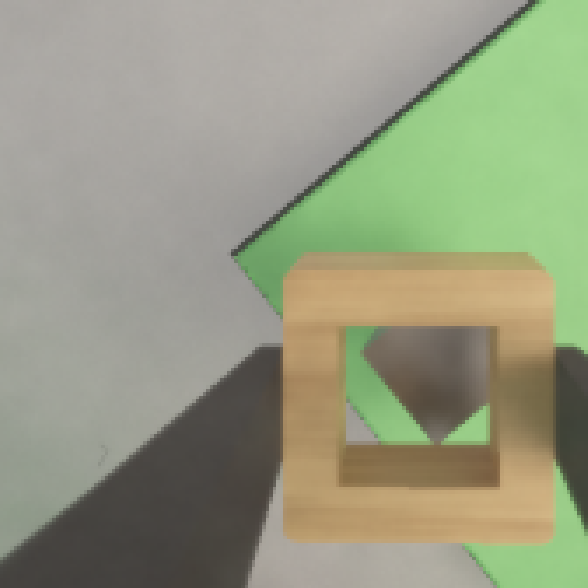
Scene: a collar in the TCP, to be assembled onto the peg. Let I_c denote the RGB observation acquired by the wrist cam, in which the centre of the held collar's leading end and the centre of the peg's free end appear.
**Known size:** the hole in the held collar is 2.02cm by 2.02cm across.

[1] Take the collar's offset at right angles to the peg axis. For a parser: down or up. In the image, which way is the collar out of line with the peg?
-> up

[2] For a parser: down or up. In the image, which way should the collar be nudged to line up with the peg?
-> down

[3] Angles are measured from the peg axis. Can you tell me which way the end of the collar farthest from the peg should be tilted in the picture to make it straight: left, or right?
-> Left

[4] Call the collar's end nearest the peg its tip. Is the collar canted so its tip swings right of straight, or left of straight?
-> Left

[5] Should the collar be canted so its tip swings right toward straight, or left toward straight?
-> Right

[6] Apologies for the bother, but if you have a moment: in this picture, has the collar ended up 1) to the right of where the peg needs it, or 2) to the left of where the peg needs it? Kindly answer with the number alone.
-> 2

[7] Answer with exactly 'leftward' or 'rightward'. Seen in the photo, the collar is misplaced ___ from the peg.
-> leftward
